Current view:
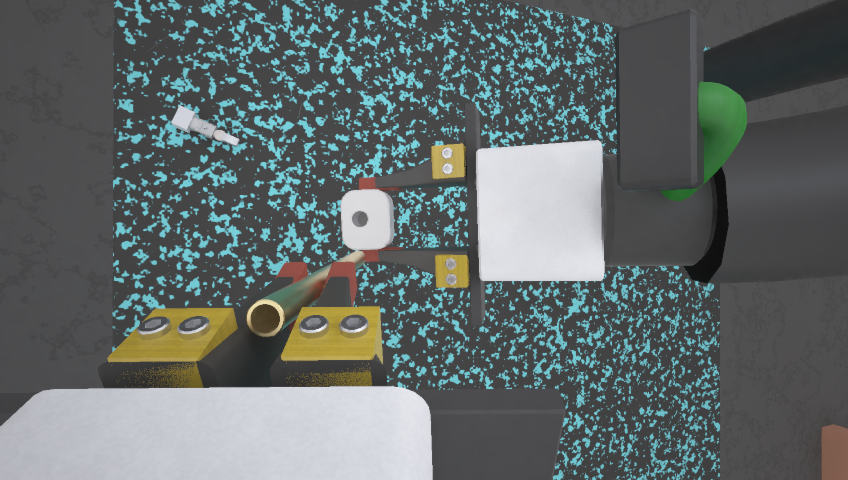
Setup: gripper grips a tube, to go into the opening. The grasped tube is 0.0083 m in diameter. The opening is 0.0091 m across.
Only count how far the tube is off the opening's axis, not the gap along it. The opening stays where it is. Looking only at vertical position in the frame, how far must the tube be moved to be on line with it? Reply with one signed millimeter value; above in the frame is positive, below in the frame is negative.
+21.2 mm
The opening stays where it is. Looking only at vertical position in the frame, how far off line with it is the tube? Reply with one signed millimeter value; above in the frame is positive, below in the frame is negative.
-21.2 mm
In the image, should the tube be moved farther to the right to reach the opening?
No
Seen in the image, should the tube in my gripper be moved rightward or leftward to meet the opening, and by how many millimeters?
Leftward, 0.9 mm
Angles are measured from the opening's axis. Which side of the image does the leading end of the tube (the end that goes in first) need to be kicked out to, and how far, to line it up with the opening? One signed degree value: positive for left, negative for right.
-5°
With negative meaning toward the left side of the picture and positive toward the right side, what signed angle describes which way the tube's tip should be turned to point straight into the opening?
+5°
